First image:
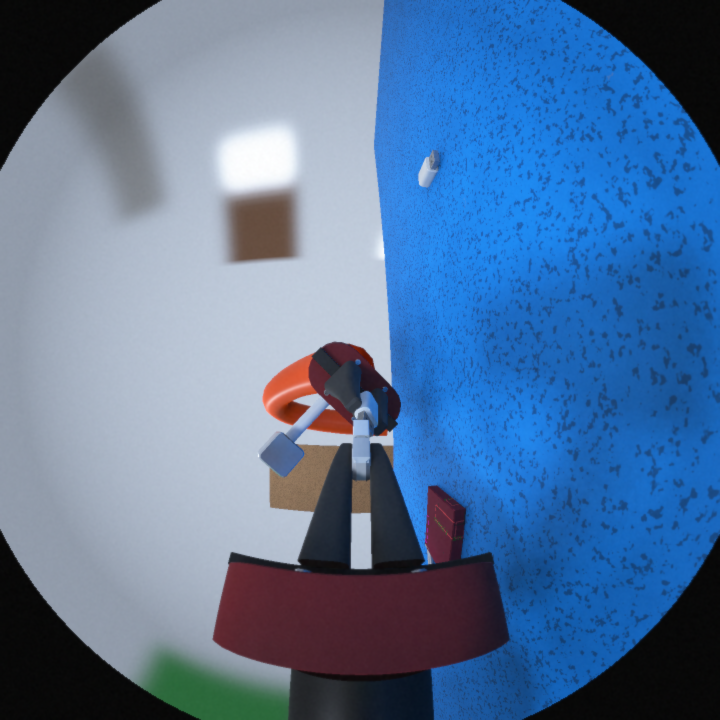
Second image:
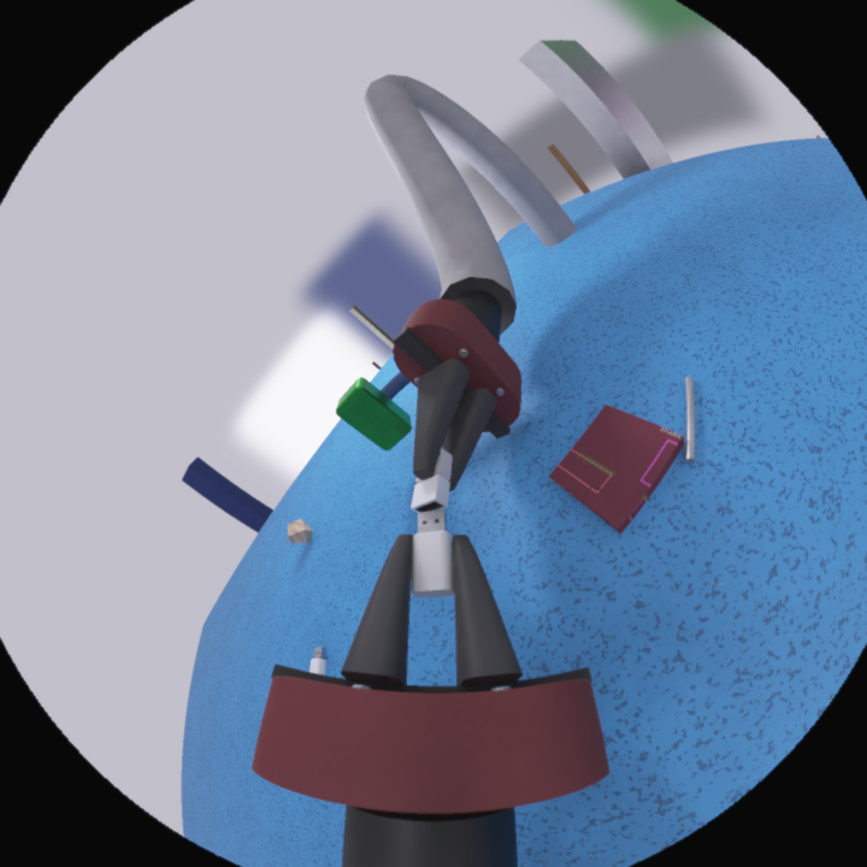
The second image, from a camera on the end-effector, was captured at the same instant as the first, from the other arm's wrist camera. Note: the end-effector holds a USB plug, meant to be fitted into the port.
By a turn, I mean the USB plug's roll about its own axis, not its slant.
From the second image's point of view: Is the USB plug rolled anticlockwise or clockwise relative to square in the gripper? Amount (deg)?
14° anticlockwise

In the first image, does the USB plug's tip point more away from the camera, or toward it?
toward

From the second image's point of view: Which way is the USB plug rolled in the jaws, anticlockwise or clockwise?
anticlockwise

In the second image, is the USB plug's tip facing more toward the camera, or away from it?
away

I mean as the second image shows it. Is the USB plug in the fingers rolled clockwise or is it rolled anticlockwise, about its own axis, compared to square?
anticlockwise
